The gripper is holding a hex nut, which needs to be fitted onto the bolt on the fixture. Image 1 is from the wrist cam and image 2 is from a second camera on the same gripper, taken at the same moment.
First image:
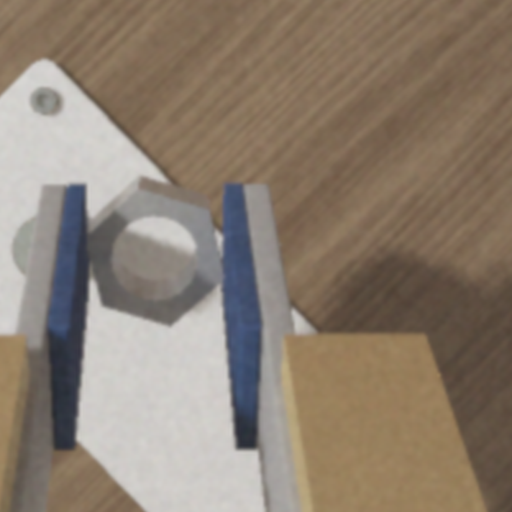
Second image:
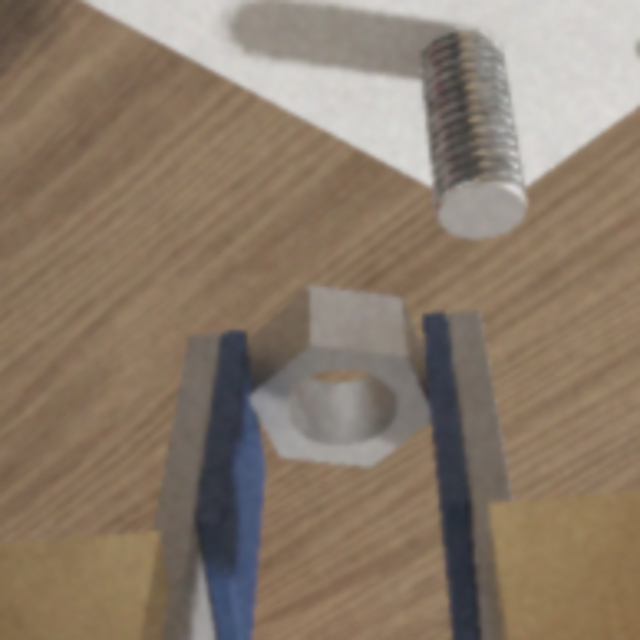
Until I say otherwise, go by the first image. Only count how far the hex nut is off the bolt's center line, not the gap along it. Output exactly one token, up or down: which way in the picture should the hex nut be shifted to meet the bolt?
down
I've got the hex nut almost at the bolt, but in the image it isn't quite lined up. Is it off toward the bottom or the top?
top
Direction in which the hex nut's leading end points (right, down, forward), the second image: [-0.04, -0.65, 0.76]
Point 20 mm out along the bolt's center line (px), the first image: (29, 262)
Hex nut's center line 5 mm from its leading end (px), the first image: (154, 251)
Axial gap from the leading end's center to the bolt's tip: 13.7 mm
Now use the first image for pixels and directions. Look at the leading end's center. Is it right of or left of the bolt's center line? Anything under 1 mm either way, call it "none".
Right
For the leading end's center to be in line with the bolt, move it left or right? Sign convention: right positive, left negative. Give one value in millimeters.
-16.0
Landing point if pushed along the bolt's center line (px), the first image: (155, 233)
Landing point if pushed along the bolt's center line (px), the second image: (333, 239)
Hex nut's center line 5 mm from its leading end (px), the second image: (340, 382)
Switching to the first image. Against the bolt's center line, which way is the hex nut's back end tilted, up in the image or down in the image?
Down
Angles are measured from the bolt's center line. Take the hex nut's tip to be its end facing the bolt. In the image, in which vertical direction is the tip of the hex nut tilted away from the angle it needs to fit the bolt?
Up
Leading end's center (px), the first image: (155, 240)
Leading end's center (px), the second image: (339, 346)
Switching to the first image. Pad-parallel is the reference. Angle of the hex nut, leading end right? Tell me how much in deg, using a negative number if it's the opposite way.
0
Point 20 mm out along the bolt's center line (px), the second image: (503, 372)
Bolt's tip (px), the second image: (481, 212)
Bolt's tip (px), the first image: (44, 249)
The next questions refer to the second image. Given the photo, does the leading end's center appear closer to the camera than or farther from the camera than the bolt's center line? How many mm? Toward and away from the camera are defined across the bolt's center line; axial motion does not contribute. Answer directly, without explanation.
Farther, 2.3 mm
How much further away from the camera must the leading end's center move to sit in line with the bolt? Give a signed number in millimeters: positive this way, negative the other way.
-2.3
